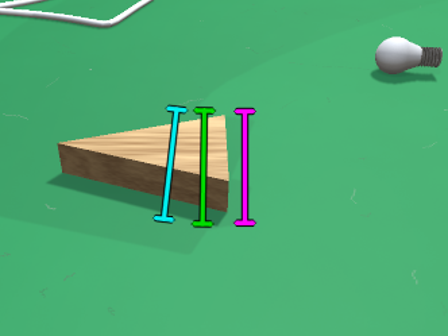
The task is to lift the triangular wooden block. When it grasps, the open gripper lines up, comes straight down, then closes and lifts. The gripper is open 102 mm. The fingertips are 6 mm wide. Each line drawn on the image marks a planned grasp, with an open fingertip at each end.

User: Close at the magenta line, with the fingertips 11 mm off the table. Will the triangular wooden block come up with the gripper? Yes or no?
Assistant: No
